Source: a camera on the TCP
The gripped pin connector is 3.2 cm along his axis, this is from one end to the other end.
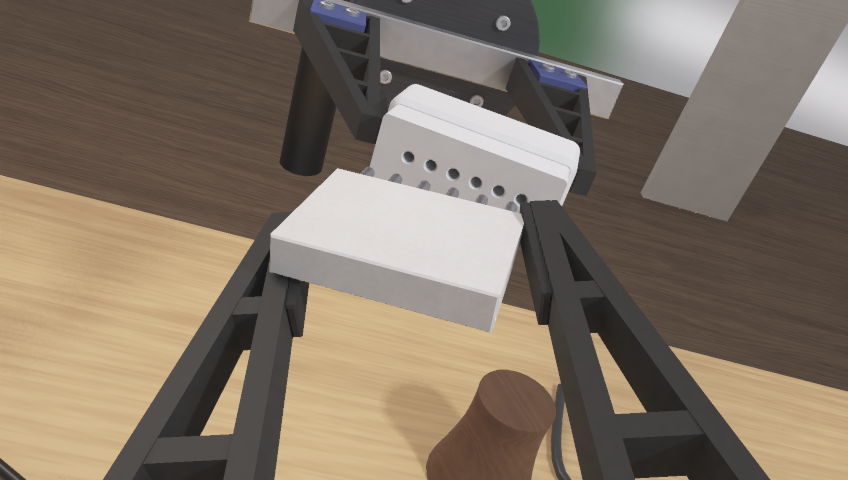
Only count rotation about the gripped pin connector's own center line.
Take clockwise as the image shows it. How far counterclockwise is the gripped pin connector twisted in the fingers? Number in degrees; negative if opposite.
-10

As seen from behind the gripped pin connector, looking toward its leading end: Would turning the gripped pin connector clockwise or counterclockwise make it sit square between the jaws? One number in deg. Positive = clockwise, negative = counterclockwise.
-10
